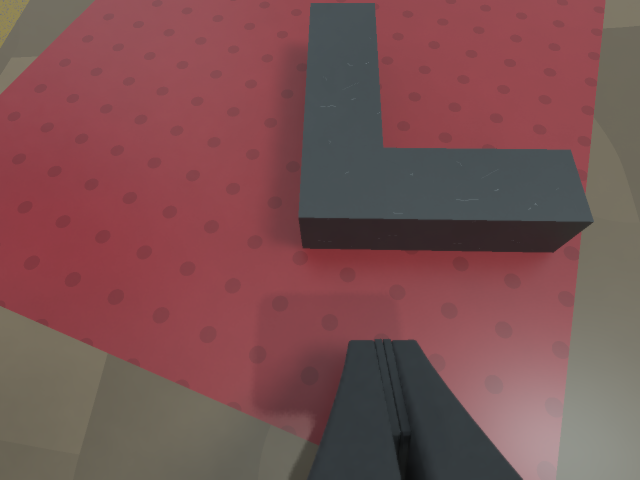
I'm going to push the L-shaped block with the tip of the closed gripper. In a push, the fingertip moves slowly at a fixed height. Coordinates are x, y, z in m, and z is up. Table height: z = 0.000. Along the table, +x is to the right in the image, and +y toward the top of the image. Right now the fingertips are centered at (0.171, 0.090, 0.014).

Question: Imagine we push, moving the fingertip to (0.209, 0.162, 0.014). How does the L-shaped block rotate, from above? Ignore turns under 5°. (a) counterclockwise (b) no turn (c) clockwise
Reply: a

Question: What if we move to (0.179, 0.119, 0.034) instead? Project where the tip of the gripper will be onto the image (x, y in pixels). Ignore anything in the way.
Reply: (413, 233)
